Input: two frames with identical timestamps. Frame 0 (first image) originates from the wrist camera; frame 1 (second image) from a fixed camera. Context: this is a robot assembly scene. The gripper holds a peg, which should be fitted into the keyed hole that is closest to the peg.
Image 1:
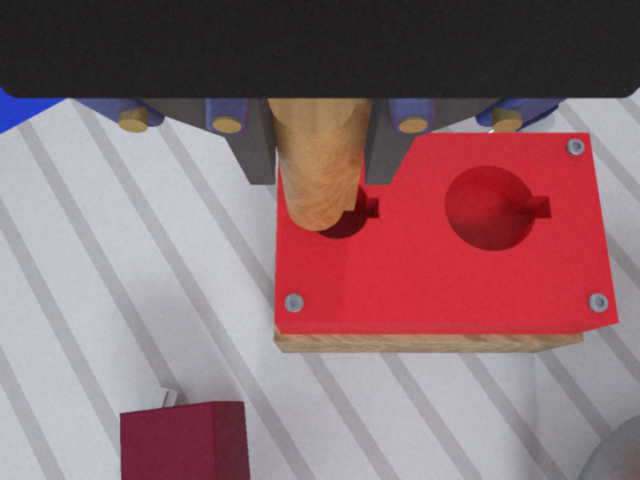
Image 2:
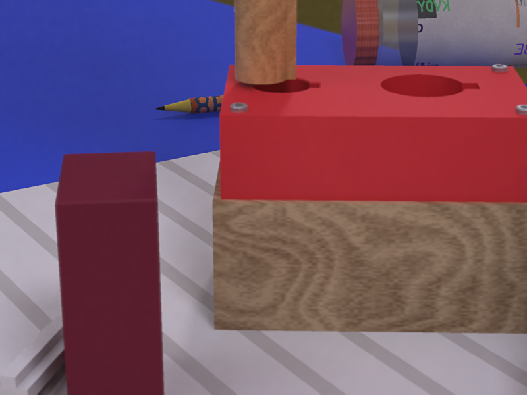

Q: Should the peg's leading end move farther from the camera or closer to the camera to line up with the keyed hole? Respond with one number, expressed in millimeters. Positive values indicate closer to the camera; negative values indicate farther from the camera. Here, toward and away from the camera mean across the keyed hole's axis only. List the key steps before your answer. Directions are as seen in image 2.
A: Image 2: tip at x=261, y=77, keyed hole at x=281, y=84
Image 1: tip at x=315, y=203, keyed hole at x=337, y=207
Let g be the gap along the axis, d the offset away from image 2's camera, and s the offset to the right in image 2
s ≈ -6.4 mm
In image 2 it looks 2.3 mm out along the axis: 0.96 g + 0.27 d = 2.3
In image 1 it looks 0.6 mm out along the axis: 0.34 g + 0.93 d + 0.1 s = 0.6
Solving: g = 2.3 mm, d = 0.5 mm
So: 0.5
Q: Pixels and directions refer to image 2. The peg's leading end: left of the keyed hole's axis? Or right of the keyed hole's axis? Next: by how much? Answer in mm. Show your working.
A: Tip at x=261, y=77, keyed hole at x=281, y=84
Gap along the axis ≈ 2.2 mm
Pushed straight in, it lands at x=261, y=83
Its miss has a component of 20.0 px left
Scale that way ≈ 3.1 px/mm
Offset = 20.0 / 3.1 = 6.5 mm
So: left, 6.5 mm
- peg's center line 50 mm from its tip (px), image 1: x=313, y=117
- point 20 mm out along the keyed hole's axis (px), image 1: x=339, y=181
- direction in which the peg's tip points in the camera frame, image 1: [0.00, 0.29, 0.96]
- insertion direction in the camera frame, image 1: [0.00, 0.28, 0.96]
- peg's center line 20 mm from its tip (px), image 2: x=261, y=15
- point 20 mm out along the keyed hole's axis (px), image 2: x=281, y=23
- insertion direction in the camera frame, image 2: [0.00, 0.93, 0.36]
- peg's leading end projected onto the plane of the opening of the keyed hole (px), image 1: x=315, y=205
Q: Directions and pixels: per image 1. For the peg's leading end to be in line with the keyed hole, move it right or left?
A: right
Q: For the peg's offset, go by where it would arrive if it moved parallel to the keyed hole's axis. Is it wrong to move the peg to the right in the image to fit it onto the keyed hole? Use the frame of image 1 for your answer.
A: No
